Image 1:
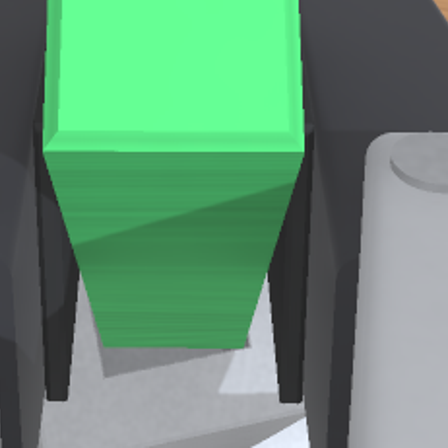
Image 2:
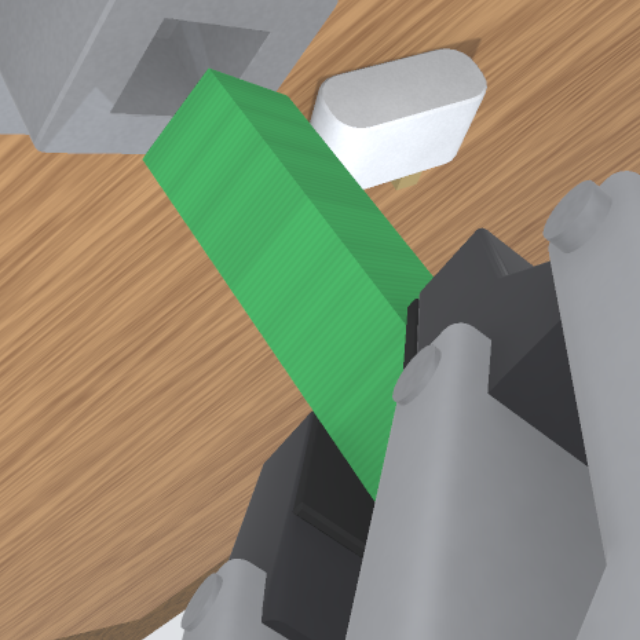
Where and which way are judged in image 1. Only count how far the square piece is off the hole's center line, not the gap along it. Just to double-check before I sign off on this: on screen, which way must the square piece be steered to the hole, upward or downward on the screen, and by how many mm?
Upward, 0.8 mm
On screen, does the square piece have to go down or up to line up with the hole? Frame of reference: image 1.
Up
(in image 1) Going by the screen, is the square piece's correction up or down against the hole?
The correction is up on the screen.
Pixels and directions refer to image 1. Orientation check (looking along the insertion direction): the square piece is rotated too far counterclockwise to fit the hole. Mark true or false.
False
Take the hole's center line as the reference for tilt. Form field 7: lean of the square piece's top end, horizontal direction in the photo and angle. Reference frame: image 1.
Left, 7.6°
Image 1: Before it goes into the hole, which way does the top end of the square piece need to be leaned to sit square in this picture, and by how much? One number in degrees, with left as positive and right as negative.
-7.6°
